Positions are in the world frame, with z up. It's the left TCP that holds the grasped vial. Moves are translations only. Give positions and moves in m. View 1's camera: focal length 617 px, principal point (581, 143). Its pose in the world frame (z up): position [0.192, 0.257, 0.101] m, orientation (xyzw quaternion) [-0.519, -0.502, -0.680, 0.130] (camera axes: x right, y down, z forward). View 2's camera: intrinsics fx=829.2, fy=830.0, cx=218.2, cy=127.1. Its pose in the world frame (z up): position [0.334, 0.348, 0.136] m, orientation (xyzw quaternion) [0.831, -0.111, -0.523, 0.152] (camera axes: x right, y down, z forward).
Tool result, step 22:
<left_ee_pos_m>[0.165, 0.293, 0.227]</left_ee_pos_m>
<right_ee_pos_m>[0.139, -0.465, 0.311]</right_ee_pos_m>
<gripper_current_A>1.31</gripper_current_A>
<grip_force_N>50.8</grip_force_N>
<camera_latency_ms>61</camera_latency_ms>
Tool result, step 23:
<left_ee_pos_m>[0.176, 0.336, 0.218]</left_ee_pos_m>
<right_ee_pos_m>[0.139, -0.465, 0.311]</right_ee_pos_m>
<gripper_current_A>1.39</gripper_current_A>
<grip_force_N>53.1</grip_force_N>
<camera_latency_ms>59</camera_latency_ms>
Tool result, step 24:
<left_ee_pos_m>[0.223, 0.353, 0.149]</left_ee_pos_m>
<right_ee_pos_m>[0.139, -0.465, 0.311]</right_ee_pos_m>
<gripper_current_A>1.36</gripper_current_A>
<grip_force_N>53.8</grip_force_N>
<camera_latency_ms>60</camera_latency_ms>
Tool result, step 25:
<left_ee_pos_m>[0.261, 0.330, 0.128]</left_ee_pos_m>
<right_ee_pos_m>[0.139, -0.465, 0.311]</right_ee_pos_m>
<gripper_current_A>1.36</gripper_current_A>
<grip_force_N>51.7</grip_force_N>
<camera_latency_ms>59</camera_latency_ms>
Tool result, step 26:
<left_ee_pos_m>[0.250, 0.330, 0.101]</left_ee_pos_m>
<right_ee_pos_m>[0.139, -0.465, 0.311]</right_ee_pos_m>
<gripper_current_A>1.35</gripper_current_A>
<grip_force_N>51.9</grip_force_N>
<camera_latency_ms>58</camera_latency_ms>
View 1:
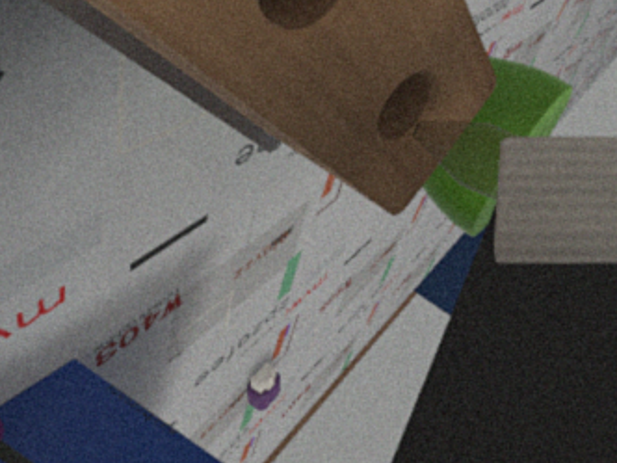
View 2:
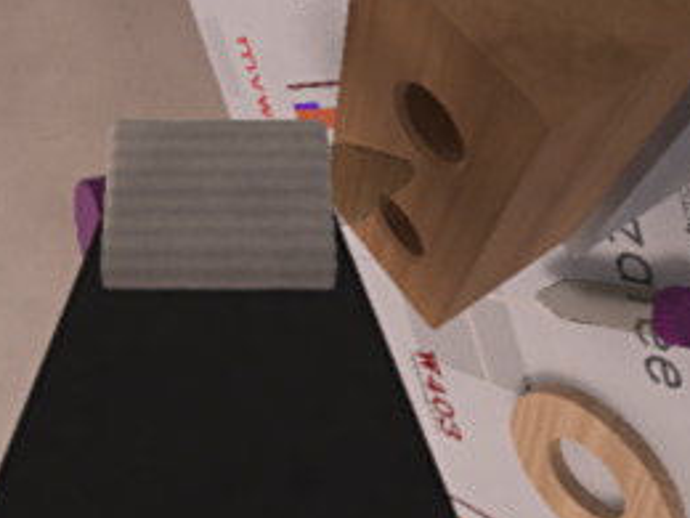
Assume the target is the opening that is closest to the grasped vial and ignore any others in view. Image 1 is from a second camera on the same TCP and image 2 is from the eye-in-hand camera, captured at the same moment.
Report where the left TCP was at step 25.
[0.261, 0.330, 0.128]

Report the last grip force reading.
51.9 N

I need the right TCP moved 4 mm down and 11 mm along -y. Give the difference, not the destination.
[0.000, -0.011, -0.004]

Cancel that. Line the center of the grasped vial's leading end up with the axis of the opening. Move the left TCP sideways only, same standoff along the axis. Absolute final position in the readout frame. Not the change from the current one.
[0.251, 0.334, 0.102]
